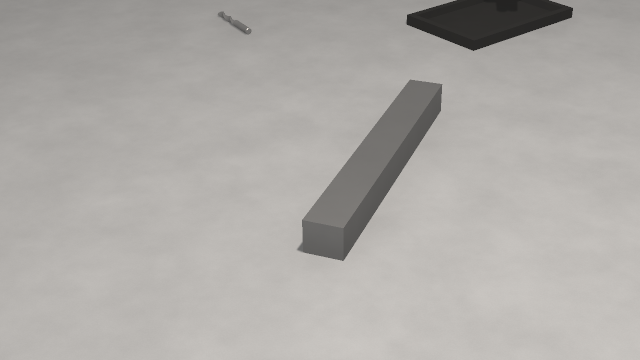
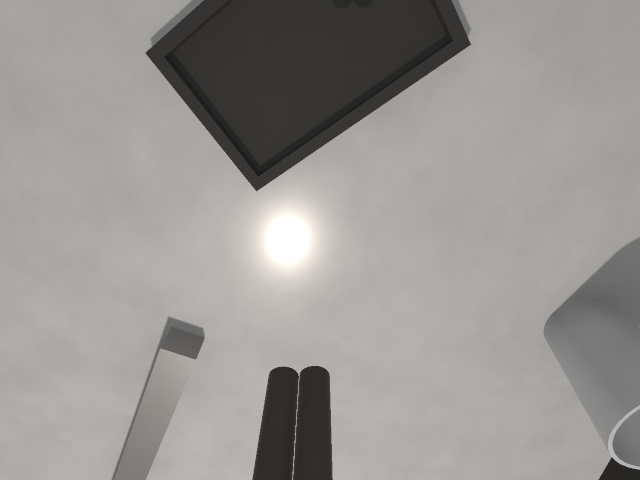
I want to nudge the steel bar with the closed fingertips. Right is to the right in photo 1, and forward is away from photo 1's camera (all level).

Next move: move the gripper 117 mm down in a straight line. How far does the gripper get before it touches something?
All the way
